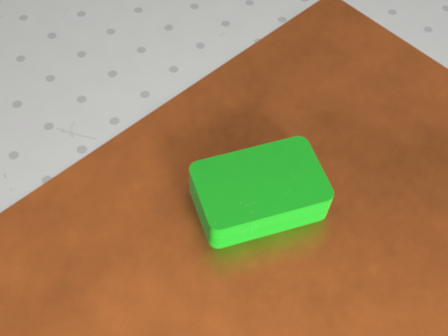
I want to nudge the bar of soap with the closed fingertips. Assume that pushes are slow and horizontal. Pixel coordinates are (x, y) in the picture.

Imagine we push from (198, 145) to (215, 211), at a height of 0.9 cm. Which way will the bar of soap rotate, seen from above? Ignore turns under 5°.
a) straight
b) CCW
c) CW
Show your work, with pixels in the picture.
In the picture, it goes mostly down.
The center of mass is at (258, 191).
The push's line passes left of the center of mass.
Pushing down, left of the center of mass, turns it counterclockwise.
Answer: b
